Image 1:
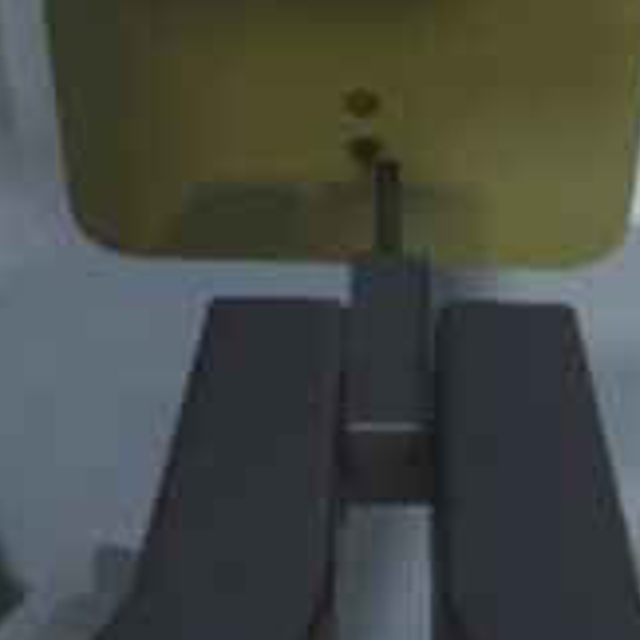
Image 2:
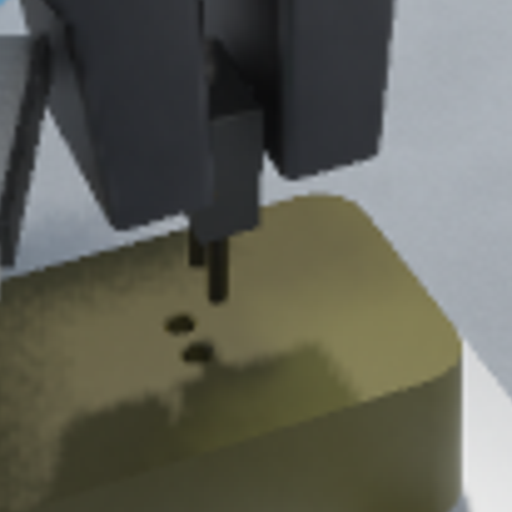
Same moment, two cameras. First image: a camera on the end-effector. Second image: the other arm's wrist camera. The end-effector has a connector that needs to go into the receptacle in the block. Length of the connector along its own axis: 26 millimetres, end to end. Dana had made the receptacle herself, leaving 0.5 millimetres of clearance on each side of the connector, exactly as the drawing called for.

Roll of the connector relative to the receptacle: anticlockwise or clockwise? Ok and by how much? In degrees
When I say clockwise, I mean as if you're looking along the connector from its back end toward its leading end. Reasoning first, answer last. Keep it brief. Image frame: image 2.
Across its leading end, its midline runs from (199, 282) to (216, 276)
Matched to the receptacle, that would run from (199, 282) to (217, 277)
So it's rolled about 1° anticlockwise
Answer: 1° anticlockwise

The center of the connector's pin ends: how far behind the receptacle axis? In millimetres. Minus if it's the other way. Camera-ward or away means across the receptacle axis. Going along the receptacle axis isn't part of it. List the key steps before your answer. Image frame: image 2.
Image 2: leading end at (208, 279), receptacle at (188, 338)
Image 1: leading end at (388, 186), receptacle at (361, 129)
Let g be the gap along the axis, d the offset away from image 2's camera, and s the offset to the right in image 2
s ≈ 2.5 mm
In image 2 it looks 5.5 mm out along the axis: 0.77 g + 0.63 d - 0.01 s = 5.5
In image 1 it looks 4.7 mm out along the axis: 0.61 g - 0.77 d + 0.21 s = 4.7
Solving: g = 7.0 mm, d = 0.2 mm
Answer: 0.2

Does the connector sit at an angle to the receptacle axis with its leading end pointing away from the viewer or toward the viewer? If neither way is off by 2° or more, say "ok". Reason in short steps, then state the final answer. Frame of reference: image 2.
Leading end at (208, 279)
20 mm back along its center line: (208, 128)
If it were straight, that would be at (192, 108)
The difference has a component of 19.4 px toward the viewer
At about 5.83 px/mm, that's 19.4 / 5.83 = 3.3 mm
Its back end leans asin(3.3 / 20) = 9° that way, so its leading end points away from the viewer
Answer: away

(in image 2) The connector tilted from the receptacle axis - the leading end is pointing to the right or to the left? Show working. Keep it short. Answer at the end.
Leading end at (208, 279)
20 mm back along its center line: (208, 128)
If it were straight, that would be at (192, 108)
The difference has a component of 14.4 px to the right
At about 10.79 px/mm, that's 14.4 / 10.79 = 1.3 mm
Its back end leans asin(1.3 / 20) = 4° that way, so its leading end points to the left
Answer: left
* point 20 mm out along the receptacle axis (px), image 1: (354, 289)
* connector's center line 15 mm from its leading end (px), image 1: (389, 336)
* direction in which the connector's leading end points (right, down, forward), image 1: [0.01, -0.69, 0.72]
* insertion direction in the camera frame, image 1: [0.02, -0.55, 0.83]
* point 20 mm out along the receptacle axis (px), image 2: (171, 173)
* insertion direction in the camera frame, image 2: [0.05, 0.86, 0.51]
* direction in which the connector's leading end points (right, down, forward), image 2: [-0.03, 0.76, 0.64]
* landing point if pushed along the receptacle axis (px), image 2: (213, 334)
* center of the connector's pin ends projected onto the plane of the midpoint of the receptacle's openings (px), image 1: (389, 135)
